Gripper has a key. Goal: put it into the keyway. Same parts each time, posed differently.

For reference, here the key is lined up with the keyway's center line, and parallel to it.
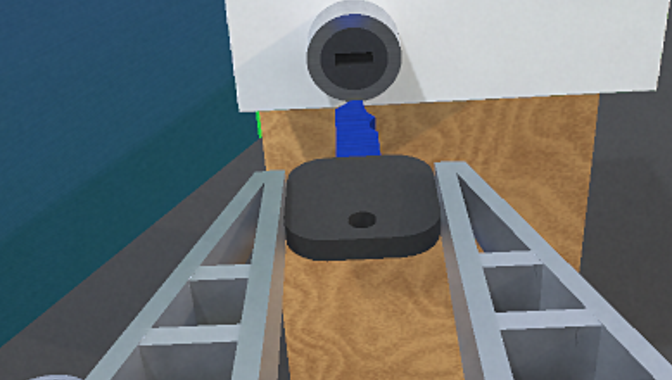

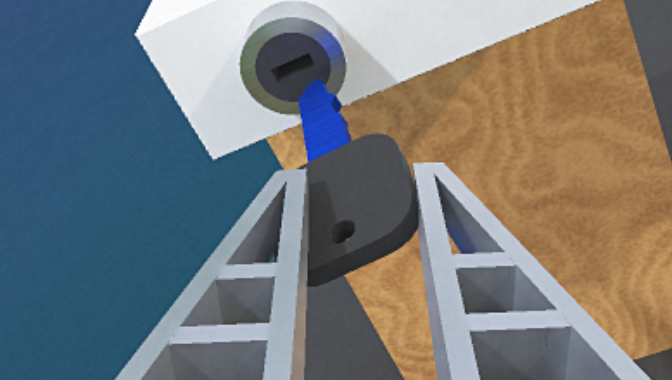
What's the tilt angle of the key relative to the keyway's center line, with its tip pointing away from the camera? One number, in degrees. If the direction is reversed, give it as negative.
-8
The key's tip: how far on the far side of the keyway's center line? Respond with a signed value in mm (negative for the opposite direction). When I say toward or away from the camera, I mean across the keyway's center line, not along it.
+1.3
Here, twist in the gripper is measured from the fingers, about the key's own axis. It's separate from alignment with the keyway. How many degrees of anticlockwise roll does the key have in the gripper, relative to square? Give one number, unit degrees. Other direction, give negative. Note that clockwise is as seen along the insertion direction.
+25
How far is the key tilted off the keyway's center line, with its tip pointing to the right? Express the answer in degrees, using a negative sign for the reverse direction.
-8
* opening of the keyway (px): (292, 67)
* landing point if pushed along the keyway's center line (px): (318, 76)
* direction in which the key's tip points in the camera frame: [-0.12, -0.64, 0.76]
